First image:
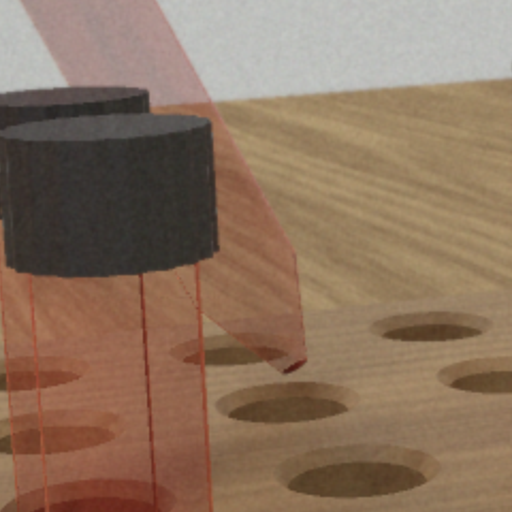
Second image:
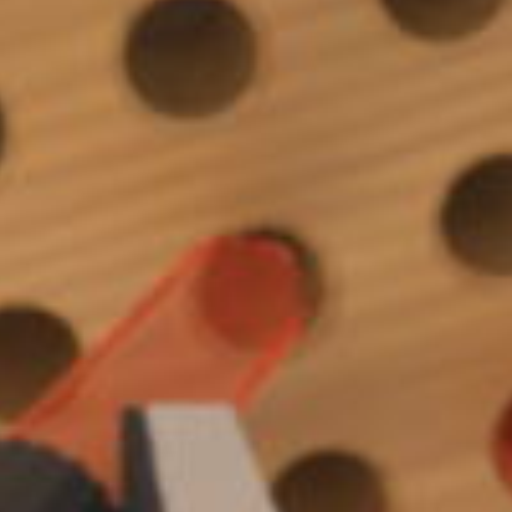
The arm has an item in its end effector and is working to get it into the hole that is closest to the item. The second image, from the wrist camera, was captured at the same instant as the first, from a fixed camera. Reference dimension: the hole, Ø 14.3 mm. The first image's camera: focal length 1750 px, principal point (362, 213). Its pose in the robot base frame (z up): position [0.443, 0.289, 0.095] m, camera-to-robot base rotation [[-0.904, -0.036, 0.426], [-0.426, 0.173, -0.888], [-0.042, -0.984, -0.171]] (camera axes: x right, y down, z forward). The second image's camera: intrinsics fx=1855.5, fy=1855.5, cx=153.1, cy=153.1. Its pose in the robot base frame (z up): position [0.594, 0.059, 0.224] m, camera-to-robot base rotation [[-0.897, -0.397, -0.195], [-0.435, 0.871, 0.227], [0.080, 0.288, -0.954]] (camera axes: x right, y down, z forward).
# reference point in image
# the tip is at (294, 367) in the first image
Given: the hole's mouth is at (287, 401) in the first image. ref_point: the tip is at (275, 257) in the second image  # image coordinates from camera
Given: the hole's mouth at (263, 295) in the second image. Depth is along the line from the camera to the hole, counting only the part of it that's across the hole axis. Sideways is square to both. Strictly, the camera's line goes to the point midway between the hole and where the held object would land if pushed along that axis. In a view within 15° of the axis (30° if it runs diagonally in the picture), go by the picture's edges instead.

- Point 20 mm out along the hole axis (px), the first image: (279, 234)
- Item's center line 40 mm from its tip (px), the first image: (130, 75)
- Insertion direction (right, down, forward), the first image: [0.04, 0.98, 0.17]
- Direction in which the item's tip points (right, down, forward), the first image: [0.47, 0.86, 0.18]
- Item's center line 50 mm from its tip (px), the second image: (92, 465)
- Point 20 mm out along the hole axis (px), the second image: (291, 369)
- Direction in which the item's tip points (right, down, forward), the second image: [0.36, -0.29, 0.89]
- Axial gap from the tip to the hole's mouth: 2.7 mm
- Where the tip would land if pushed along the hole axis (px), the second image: (271, 248)
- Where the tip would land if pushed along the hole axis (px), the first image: (295, 389)
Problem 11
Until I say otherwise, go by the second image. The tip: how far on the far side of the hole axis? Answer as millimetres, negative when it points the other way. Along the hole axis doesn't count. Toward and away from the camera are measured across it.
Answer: -4.7
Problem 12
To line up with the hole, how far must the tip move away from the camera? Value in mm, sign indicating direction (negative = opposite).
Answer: +4.7
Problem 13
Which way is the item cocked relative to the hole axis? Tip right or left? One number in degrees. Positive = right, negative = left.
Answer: +24
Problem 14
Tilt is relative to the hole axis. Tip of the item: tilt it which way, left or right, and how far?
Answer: 24° to the left
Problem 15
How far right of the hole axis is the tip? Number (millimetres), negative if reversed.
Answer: +2.7
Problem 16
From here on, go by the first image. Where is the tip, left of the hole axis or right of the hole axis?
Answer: Right
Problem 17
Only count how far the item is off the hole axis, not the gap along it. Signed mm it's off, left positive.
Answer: -1.0 mm
